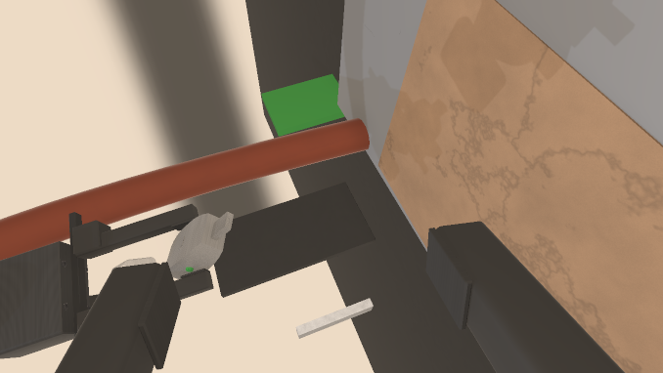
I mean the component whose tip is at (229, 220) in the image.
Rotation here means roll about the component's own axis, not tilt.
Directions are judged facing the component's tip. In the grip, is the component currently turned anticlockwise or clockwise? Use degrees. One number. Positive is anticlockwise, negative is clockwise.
-26
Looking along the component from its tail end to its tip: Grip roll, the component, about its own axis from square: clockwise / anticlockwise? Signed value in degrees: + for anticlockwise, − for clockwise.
+26
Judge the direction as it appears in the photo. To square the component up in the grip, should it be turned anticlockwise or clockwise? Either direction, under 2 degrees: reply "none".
Anticlockwise
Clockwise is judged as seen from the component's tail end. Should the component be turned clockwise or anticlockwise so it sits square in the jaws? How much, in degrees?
Clockwise, 26 degrees
